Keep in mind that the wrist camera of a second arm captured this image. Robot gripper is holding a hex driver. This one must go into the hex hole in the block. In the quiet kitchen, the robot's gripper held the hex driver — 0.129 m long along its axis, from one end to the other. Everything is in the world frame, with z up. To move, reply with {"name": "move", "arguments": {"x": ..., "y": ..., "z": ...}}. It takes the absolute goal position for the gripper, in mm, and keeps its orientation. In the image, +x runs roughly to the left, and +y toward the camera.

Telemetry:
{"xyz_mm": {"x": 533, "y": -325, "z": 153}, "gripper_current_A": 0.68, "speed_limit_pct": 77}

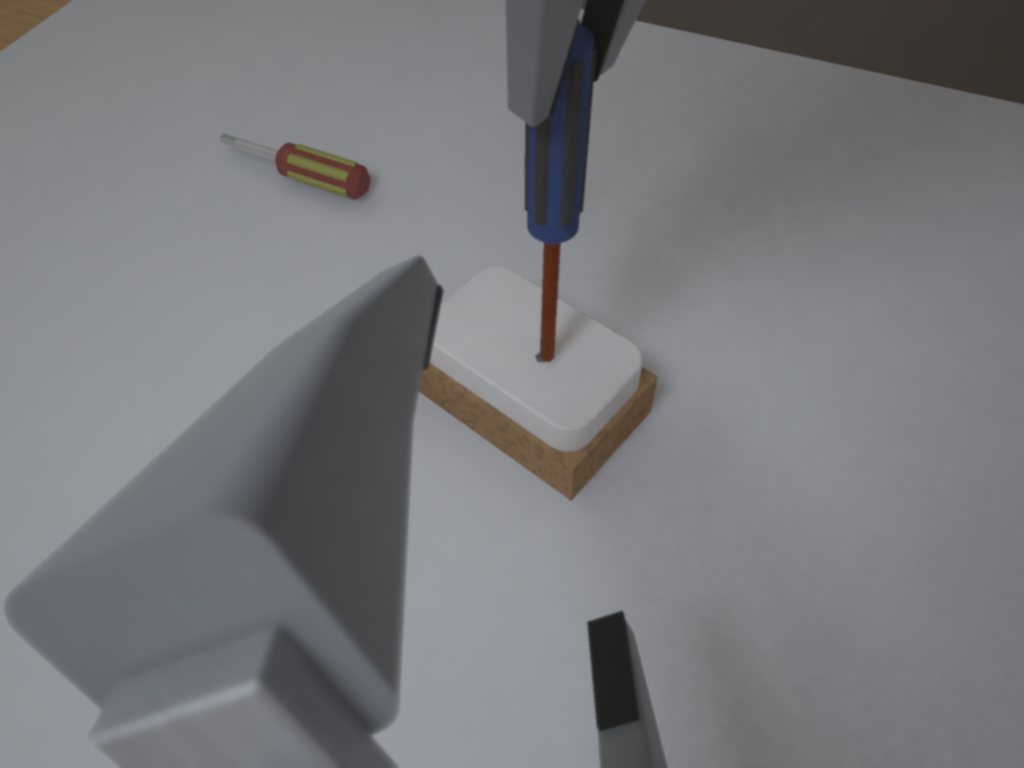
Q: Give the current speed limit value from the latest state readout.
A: 77%

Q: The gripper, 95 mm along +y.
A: {"name": "move", "arguments": {"x": 533, "y": -230, "z": 153}}
